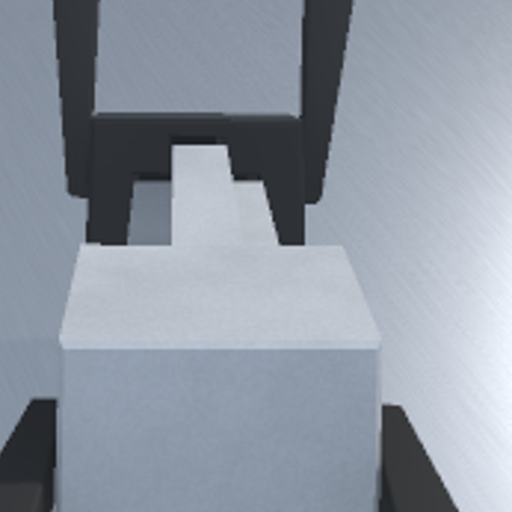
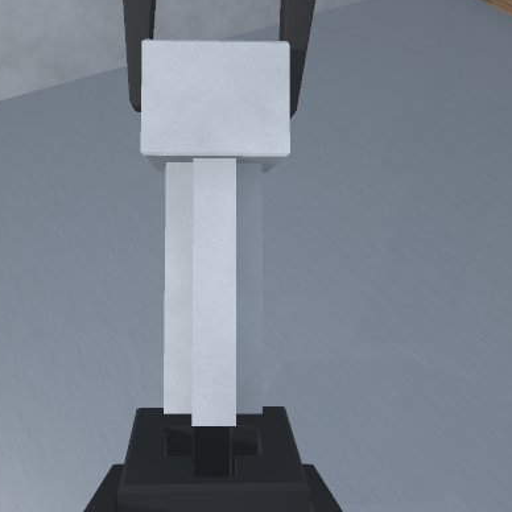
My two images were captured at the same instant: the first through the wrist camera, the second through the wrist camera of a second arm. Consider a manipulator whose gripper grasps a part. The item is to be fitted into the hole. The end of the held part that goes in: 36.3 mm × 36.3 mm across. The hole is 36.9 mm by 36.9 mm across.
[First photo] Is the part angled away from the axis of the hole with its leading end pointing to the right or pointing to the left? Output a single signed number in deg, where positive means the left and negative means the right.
0
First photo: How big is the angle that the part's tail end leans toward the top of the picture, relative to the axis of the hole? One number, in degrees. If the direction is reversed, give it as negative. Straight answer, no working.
-12
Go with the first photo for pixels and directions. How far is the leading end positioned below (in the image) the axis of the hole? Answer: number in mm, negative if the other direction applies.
-0.2
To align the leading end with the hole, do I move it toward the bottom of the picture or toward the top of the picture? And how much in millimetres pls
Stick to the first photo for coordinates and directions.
0.2 mm down
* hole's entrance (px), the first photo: (196, 203)
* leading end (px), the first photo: (198, 209)
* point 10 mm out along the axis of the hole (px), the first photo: (197, 208)
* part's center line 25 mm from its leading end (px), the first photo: (200, 243)
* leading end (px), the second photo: (212, 405)
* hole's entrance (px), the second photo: (212, 439)
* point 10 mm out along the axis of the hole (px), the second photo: (212, 415)
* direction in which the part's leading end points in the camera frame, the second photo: [0.00, 1.00, -0.07]
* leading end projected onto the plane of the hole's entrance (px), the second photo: (212, 440)
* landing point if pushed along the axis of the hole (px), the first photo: (196, 203)
